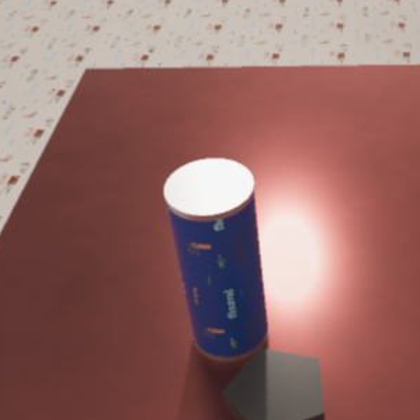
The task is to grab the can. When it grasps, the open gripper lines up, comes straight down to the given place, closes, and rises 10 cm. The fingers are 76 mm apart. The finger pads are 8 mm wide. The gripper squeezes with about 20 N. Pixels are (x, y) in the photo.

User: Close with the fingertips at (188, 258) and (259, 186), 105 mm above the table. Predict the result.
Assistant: It's held firmly, and lifts cleanly.
